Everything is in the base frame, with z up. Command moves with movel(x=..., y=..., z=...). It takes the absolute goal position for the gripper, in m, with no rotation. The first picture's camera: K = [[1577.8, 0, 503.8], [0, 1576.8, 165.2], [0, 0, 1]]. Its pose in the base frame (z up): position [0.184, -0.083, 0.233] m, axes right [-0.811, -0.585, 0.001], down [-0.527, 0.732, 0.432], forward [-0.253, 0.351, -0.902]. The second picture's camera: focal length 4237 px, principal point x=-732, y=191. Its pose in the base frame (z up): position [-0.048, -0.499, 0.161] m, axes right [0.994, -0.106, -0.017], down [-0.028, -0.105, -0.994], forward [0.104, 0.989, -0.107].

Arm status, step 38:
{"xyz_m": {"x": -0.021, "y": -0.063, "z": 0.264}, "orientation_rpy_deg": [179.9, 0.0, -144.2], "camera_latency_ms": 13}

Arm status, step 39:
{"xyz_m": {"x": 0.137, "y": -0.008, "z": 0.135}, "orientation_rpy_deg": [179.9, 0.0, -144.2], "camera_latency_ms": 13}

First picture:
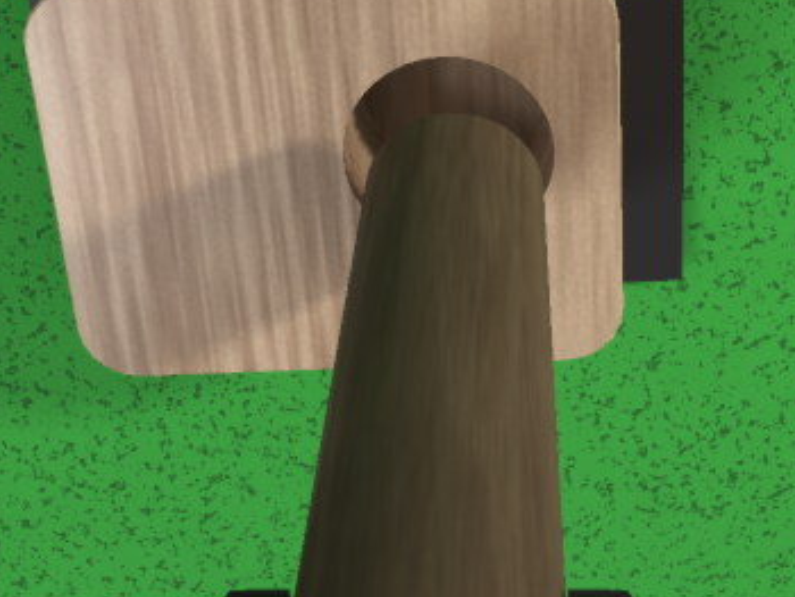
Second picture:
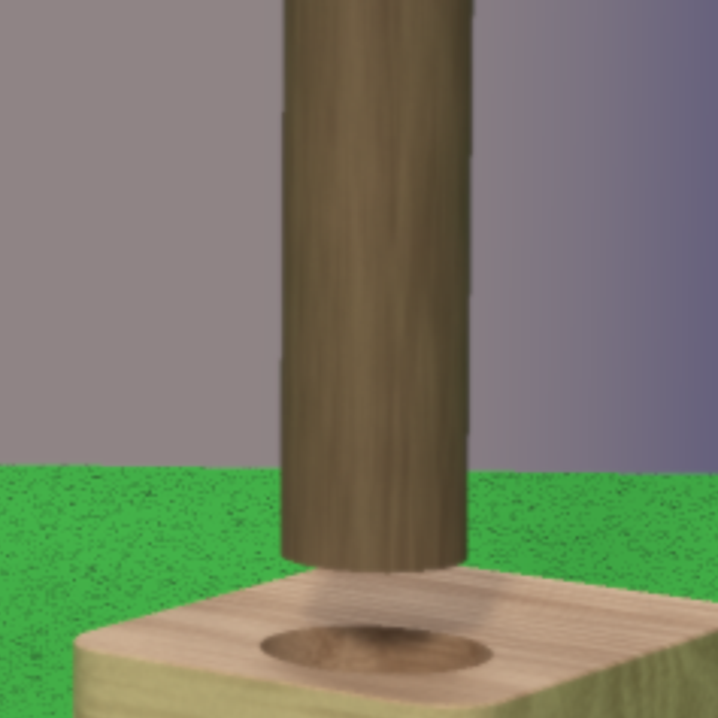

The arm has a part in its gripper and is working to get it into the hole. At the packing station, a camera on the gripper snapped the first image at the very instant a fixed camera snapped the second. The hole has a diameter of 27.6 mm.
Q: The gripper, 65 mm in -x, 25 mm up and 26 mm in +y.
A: movel(x=0.072, y=0.018, z=0.160)

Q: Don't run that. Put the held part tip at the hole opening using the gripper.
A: movel(x=0.138, y=-0.007, z=0.123)

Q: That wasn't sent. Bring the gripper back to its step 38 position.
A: movel(x=-0.021, y=-0.063, z=0.264)
